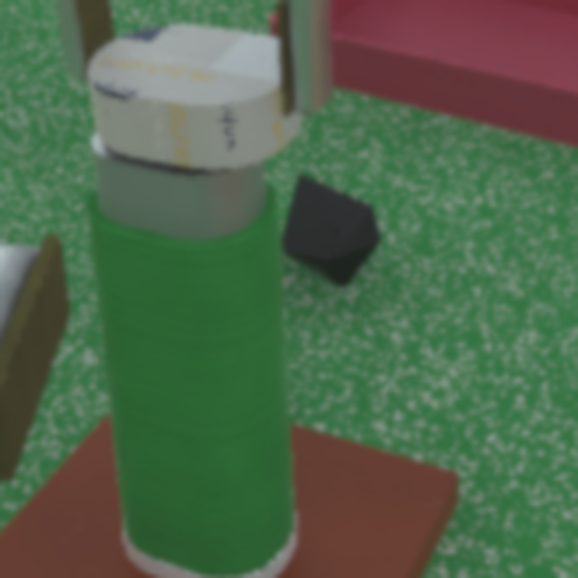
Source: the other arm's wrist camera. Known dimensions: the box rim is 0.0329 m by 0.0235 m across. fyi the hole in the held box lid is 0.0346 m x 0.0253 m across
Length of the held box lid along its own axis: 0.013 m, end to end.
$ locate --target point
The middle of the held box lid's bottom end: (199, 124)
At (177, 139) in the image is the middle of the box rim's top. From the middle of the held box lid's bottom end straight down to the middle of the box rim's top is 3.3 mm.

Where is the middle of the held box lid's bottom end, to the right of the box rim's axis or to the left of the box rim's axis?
Right
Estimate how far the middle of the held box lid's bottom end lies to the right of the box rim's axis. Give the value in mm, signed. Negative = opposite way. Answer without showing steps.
4.3
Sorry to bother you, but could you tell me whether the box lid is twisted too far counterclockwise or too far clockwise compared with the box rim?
Counterclockwise
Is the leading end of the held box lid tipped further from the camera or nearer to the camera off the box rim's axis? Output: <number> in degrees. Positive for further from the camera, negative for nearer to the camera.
2
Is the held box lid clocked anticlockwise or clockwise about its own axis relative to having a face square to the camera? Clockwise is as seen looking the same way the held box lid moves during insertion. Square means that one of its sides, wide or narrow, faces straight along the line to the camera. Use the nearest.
Clockwise
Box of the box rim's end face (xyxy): [92, 105, 262, 175]
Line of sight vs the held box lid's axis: 61°
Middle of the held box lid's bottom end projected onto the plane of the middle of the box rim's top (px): (200, 139)
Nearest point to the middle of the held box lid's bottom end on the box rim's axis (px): (176, 123)
